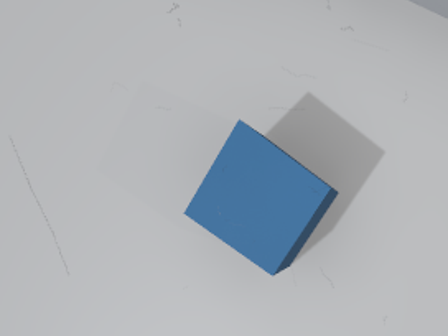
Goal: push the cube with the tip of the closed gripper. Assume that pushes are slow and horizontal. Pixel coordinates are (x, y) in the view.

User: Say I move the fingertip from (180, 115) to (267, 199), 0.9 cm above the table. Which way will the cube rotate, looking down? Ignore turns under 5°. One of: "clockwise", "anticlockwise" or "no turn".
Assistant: no turn
